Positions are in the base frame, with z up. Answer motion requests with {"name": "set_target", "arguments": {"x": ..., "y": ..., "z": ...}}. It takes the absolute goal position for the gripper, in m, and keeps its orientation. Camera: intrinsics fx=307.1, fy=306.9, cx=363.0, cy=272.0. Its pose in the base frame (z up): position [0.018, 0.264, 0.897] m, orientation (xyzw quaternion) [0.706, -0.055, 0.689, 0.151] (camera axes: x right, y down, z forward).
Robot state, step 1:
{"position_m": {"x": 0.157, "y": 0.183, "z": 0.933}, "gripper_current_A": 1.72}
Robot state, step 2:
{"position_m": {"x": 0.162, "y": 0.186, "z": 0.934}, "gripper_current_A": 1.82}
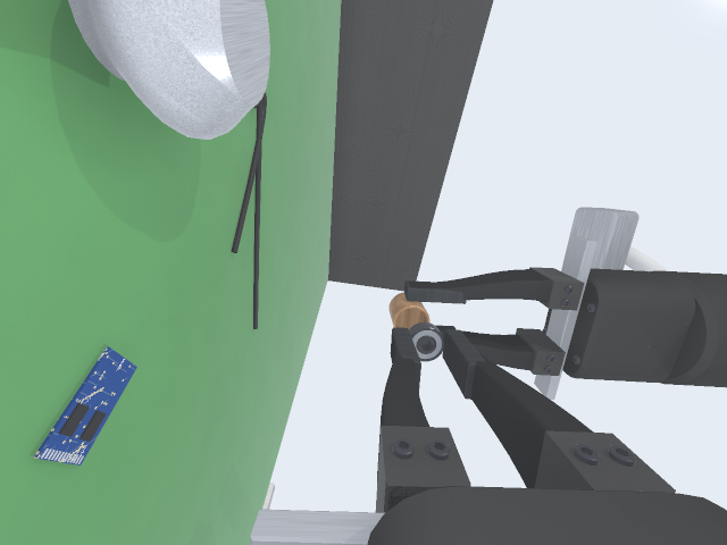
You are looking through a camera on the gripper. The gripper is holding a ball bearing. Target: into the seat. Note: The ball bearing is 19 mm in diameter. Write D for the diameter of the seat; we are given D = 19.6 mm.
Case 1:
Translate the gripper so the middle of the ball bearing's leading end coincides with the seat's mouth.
{"name": "set_target", "arguments": {"x": 0.182, "y": 0.185, "z": 0.930}}
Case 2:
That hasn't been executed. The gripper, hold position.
{"name": "set_target", "arguments": {"x": 0.162, "y": 0.186, "z": 0.934}}
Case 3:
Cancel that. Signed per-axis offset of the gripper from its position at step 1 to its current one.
{"x": 0.005, "y": 0.003, "z": 0.001}
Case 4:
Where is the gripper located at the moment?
{"x": 0.162, "y": 0.186, "z": 0.934}
